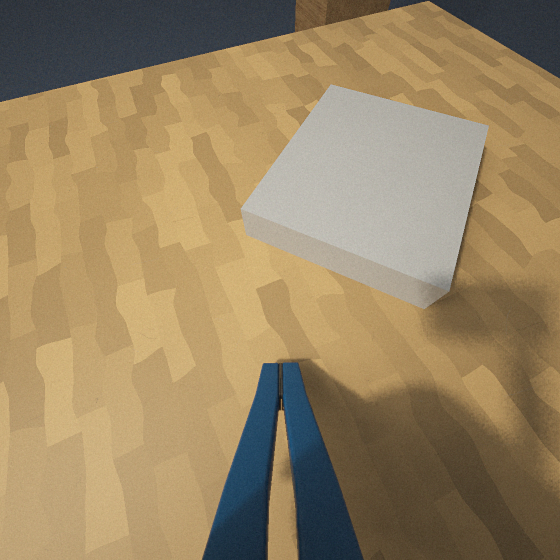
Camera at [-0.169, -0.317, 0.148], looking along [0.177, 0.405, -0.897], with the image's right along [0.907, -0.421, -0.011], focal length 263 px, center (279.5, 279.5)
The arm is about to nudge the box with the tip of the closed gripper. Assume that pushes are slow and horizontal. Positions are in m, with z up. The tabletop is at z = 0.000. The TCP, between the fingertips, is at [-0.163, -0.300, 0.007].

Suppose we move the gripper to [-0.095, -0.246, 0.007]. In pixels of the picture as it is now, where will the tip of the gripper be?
[341, 243]

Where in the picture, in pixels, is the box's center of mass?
[370, 179]

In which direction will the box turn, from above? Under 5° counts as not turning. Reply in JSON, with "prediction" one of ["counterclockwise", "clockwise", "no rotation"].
{"prediction": "no rotation"}

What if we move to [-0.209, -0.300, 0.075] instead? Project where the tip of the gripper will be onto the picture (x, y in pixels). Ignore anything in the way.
[111, 415]

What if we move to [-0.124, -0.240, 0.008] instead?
[296, 251]
